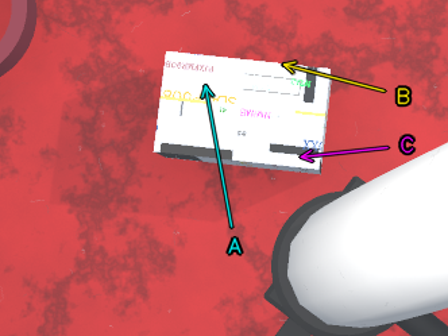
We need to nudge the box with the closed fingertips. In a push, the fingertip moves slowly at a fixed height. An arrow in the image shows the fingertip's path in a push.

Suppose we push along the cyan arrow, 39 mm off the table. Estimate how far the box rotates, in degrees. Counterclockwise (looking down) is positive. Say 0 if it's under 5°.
-42
